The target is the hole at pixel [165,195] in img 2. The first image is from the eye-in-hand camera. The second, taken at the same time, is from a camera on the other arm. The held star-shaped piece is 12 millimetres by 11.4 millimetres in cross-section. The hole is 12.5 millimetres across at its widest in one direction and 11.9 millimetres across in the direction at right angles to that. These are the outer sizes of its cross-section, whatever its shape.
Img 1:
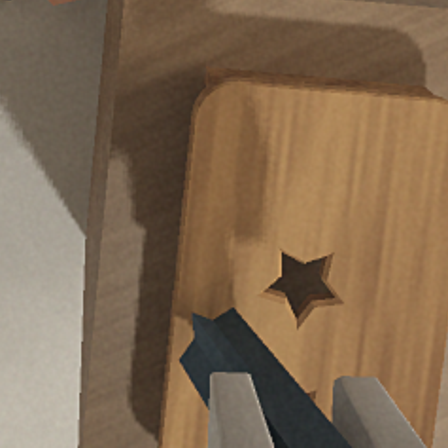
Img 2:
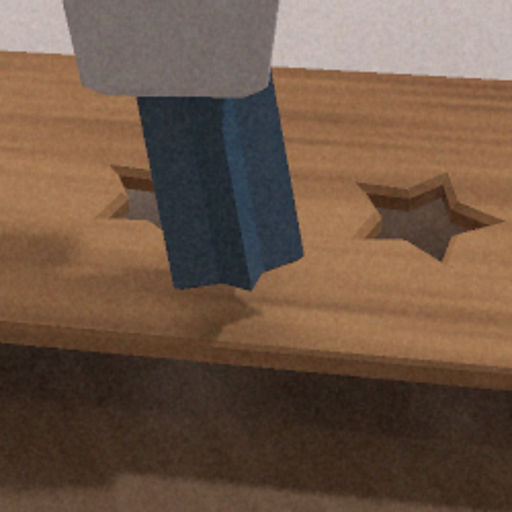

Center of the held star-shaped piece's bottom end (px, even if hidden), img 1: (211, 341)
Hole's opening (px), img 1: (302, 286)
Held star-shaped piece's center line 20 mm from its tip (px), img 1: (270, 422)
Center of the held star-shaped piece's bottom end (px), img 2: (234, 268)
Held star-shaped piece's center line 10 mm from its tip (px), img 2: (215, 164)
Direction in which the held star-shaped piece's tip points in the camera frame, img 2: [0.20, 0.95, 0.24]
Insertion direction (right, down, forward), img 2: [0.06, 0.87, 0.49]
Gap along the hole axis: 3.6 mm
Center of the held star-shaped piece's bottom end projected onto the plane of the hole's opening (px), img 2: (234, 299)
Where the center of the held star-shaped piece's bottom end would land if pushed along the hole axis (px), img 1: (208, 325)

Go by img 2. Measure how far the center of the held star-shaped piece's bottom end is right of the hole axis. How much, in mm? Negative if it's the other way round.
6.4

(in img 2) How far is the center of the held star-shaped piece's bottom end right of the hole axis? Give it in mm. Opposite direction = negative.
6.4

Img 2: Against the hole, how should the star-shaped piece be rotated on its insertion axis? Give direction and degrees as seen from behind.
Clockwise 3°

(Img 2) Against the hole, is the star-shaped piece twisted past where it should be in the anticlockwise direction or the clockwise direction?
anticlockwise

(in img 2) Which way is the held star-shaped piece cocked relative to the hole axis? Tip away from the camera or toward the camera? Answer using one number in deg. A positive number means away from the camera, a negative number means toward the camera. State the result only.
-14

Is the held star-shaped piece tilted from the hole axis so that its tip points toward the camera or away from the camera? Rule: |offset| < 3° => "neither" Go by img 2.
Toward

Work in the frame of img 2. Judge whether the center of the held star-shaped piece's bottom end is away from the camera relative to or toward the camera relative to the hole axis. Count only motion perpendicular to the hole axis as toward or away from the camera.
Toward

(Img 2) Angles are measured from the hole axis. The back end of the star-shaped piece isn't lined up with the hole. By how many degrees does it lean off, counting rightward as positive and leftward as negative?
-10°

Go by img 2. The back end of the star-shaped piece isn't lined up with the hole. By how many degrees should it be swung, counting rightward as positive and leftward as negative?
+10°

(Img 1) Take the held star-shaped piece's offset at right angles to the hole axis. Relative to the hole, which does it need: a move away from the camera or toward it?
toward
